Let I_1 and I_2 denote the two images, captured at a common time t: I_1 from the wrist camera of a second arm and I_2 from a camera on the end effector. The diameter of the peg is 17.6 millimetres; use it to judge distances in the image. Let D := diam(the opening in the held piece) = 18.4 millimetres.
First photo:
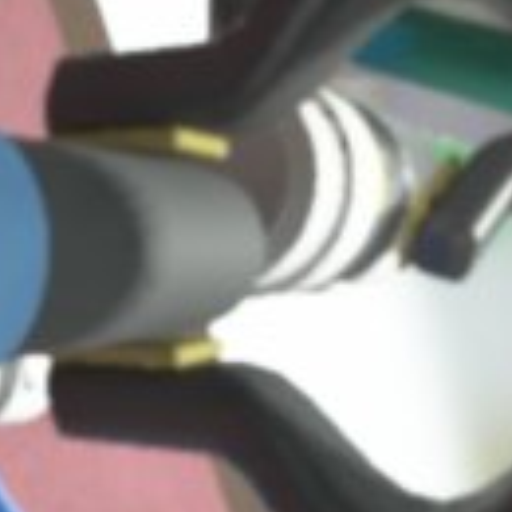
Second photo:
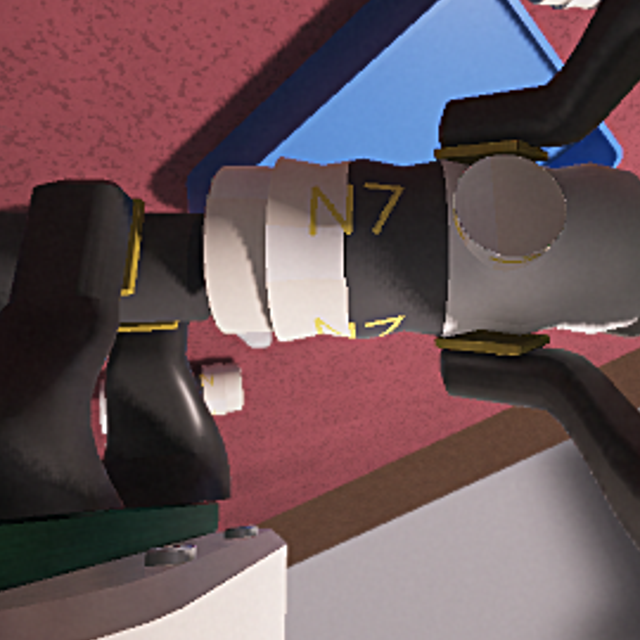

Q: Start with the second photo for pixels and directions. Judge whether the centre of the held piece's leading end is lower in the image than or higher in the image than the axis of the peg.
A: Higher

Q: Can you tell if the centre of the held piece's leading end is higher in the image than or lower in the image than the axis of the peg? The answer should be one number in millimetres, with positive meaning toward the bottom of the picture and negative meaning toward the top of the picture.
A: -2.7

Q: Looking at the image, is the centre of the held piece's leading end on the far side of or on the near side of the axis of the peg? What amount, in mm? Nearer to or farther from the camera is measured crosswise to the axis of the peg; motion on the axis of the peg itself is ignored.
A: Near side, 7.2 mm

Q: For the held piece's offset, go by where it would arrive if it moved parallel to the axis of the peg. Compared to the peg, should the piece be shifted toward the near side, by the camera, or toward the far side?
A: Toward the far side, 7.2 mm.
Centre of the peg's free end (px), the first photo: [186, 247]
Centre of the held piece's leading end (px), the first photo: [209, 178]
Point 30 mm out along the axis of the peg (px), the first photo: [286, 247]
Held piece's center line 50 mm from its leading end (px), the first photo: [345, 198]
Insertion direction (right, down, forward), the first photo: [-0.52, 0.01, -0.86]
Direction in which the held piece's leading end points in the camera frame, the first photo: [-0.52, 0.01, -0.86]
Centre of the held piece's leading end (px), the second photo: [227, 249]
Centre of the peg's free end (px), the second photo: [204, 266]
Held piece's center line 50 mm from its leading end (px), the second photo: [545, 248]
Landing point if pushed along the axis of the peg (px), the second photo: [190, 249]
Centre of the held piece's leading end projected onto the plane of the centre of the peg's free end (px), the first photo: [188, 175]
